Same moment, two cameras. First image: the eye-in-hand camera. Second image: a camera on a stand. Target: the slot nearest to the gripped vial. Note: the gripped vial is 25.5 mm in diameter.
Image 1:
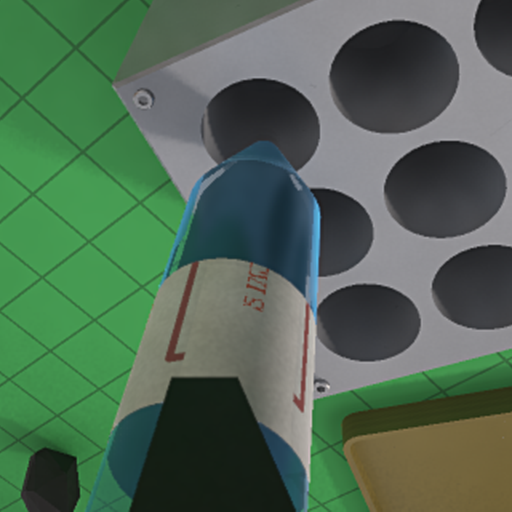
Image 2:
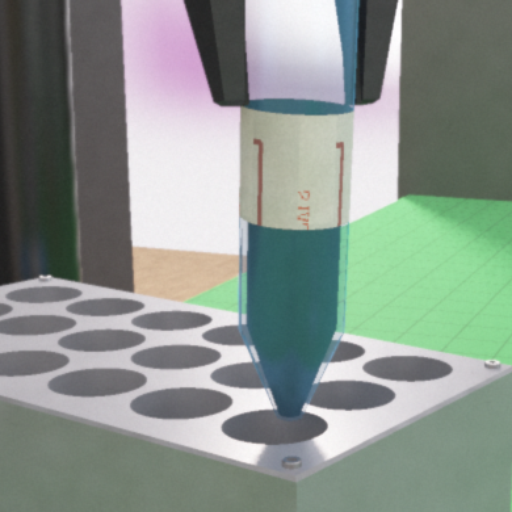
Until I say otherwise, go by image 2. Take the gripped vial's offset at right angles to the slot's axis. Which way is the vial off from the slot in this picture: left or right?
right

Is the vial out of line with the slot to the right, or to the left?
right

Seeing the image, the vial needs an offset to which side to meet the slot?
The left

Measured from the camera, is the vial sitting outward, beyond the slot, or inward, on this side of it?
Outward

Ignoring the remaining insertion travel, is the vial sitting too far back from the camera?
Yes.

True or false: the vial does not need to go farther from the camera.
True

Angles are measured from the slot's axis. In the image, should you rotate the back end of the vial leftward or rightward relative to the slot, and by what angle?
Leftward, 2°

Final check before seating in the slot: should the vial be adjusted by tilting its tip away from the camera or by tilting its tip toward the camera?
It should be adjusted by tilting its tip 4° toward the camera.
